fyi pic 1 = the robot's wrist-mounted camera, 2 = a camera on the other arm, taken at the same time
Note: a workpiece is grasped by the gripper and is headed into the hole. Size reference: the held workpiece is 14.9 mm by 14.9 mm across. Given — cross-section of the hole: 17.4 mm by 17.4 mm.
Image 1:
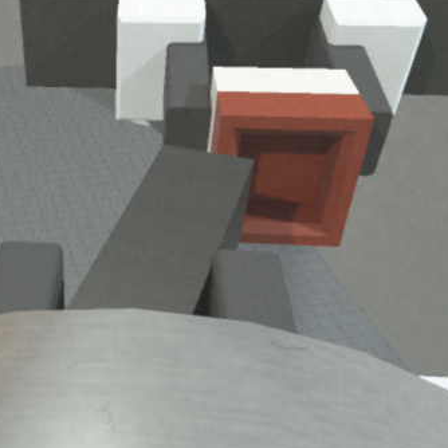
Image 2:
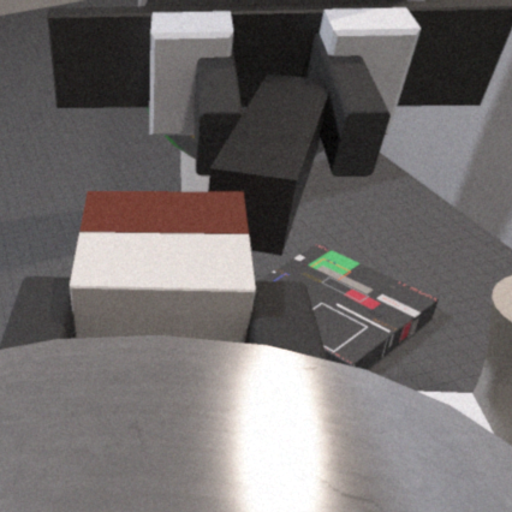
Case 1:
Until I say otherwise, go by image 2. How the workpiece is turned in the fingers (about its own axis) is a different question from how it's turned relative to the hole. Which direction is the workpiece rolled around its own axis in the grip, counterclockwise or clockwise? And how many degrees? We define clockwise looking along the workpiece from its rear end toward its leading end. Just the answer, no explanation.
Counterclockwise, 1 deg

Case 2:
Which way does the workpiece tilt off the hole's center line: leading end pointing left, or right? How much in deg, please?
Left, 16 deg

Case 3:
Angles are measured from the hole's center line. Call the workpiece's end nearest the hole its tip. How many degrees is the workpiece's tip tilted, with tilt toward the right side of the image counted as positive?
-16°

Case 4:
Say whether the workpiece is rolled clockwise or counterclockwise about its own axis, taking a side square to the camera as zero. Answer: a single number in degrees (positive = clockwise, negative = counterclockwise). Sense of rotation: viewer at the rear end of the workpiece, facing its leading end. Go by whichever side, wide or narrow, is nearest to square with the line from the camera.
14

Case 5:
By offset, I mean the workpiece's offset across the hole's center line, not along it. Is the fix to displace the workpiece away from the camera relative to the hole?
Yes

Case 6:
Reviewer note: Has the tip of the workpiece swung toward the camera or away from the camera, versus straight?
The tip has swung 8° toward the camera.

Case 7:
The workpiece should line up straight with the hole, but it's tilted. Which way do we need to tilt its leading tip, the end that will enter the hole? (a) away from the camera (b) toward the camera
a
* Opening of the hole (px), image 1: [283, 184]
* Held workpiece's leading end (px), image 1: [203, 191]
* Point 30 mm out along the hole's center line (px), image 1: [311, 282]
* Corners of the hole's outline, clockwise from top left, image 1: [241, 137], [344, 140], [322, 228], [228, 224]
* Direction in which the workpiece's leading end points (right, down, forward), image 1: [0.37, -0.67, 0.64]
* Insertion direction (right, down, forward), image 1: [0.09, -0.64, 0.77]
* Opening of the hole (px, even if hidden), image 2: [162, 253]
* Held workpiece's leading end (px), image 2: [246, 213]
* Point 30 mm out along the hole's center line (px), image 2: [165, 165]
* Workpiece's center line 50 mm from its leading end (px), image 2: [290, 116]
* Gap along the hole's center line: 0.9 cm
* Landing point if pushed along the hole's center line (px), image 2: [250, 242]
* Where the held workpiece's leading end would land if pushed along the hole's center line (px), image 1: [201, 167]

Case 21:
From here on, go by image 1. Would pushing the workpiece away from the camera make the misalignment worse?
No

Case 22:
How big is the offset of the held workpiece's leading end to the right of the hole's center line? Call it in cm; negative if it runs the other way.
-1.3

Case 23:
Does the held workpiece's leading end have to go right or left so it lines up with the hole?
Right
